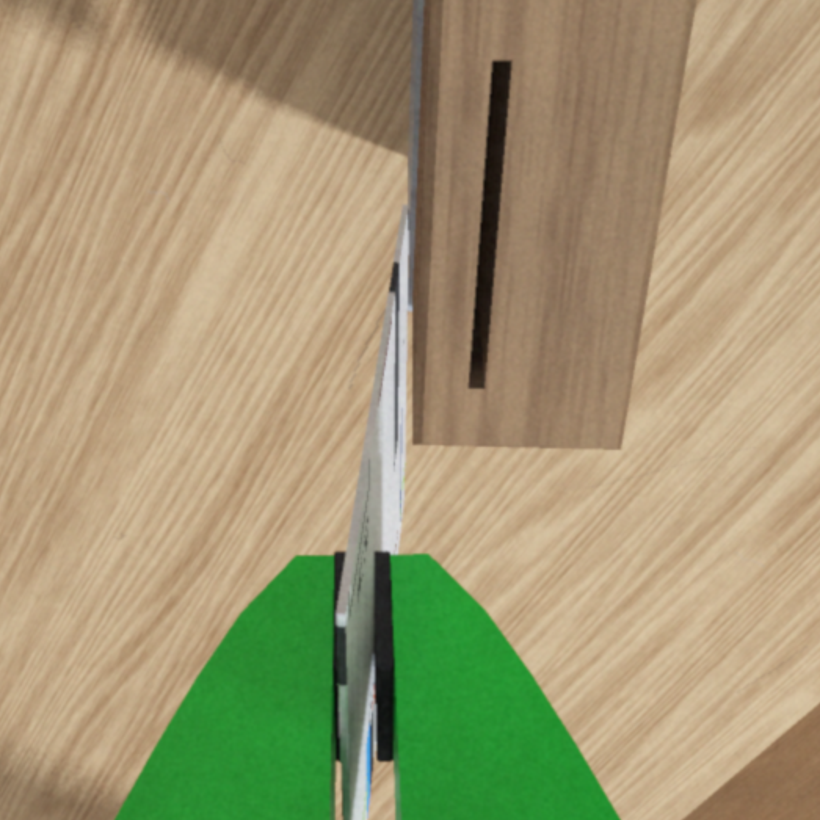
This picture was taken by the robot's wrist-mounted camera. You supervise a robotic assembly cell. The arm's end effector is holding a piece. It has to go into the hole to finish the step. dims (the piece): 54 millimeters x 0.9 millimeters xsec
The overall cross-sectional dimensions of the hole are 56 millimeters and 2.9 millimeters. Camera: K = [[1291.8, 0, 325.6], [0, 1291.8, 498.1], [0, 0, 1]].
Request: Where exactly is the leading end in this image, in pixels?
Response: [403, 361]
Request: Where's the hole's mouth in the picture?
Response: [488, 238]
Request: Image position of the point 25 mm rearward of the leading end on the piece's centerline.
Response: [391, 456]
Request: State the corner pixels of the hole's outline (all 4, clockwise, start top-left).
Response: [492, 60], [512, 60], [485, 388], [467, 388]
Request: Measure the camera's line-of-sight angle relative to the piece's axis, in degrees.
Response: 33
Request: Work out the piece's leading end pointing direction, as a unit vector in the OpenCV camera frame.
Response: [0.12, -0.62, 0.77]
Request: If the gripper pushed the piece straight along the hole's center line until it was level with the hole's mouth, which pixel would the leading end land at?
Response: [404, 329]
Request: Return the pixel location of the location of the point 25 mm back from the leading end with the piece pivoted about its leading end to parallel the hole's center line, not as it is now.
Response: [402, 456]
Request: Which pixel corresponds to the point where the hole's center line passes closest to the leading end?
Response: [491, 269]
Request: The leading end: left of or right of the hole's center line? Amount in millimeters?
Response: 13.9 mm left
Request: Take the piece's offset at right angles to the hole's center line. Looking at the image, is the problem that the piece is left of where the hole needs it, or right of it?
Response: It's left of it.
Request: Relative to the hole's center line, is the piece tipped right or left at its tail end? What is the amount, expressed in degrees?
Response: 4 deg left
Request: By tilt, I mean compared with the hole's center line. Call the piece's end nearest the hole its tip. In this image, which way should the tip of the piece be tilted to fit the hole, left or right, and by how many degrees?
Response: Left, 4 degrees
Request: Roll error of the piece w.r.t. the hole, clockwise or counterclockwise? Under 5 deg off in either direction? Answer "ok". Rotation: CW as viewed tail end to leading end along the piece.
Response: ok
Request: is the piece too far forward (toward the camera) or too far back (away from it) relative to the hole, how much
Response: too far back, 15.6 mm
